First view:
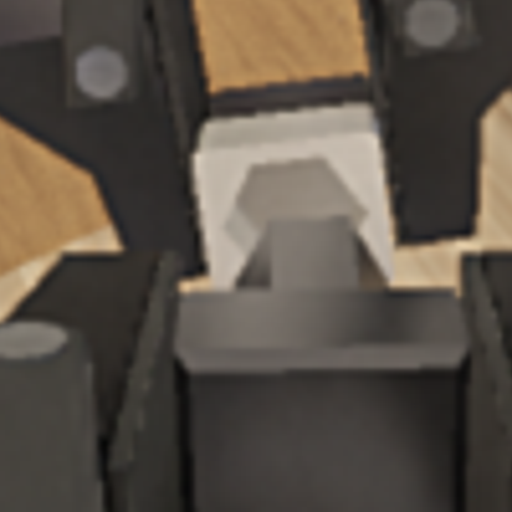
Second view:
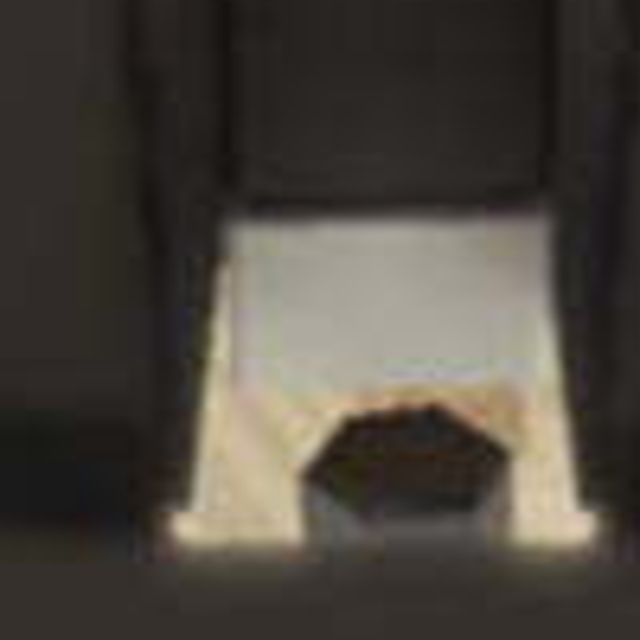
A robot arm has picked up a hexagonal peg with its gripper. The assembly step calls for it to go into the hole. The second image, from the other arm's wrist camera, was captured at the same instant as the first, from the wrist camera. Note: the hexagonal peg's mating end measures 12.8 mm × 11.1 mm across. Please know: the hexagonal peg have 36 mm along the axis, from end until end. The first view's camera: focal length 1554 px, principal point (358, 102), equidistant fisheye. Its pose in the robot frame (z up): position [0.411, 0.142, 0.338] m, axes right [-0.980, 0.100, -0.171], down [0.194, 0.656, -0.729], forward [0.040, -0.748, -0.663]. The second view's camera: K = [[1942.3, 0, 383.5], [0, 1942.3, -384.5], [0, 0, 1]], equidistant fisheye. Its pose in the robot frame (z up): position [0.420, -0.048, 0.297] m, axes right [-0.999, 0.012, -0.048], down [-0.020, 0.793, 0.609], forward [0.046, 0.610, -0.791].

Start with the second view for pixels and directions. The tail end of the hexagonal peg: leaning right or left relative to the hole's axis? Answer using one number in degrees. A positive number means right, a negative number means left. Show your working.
Tip at (406, 451)
10 mm back along its center line: (410, 581)
If it were straight, that would be at (406, 581)
The difference has a component of 4.2 px right
At about 16.62 px/mm, that's 4.2 / 16.62 = 0.3 mm
Its tail end leans asin(0.3 / 10) = 2° that way, so its tip points left
=> 2
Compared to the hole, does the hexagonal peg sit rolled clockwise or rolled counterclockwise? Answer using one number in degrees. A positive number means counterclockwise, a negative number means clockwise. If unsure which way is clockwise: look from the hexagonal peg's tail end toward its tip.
-7
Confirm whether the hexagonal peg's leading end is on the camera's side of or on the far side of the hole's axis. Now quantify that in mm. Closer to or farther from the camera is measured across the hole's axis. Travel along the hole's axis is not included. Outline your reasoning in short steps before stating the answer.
The second view: tip at (406, 451), hole at (384, 315)
The first view: tip at (310, 276), hole at (295, 220)
Let g be the gap along the axis, d the offset away from the second view's camera, and s the offset to the right in the second view
s ≈ 1.2 mm
In the second view it looks 8.1 mm out along the axis: 0.85 g - 0.52 d = 8.1
In the first view it looks 4.6 mm out along the axis: 0.33 g + 0.92 d - 0.19 s = 4.6
Solving: g = 10.4 mm, d = 1.5 mm
=> Far side, 1.5 mm
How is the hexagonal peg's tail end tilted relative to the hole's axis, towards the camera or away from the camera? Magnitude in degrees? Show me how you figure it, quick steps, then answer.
Tip at (406, 451)
10 mm back along its center line: (410, 581)
If it were straight, that would be at (406, 581)
The difference has a component of 0.2 px away from the camera
At about 10.1 px/mm, that's 0.2 / 10.1 = 0.0 mm
Its tail end leans asin(0.0 / 10) = 0° that way
=> 0°
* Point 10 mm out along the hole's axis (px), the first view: (293, 259)
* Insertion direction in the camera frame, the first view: [-0.03, -0.26, 0.97]
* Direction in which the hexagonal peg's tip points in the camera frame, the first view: [-0.05, -0.25, 0.97]
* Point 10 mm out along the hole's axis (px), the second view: (385, 460)
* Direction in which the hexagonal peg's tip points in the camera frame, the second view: [-0.03, -0.98, -0.19]
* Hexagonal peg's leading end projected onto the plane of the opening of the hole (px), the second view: (406, 301)
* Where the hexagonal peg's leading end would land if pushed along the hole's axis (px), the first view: (311, 234)
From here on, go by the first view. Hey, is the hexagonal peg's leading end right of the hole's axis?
Yes
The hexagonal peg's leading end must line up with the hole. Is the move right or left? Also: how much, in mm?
Left, 1.5 mm
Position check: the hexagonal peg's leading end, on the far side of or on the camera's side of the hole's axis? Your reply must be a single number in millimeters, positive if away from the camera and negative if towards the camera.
1.3
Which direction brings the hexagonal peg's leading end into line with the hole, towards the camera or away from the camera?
Towards
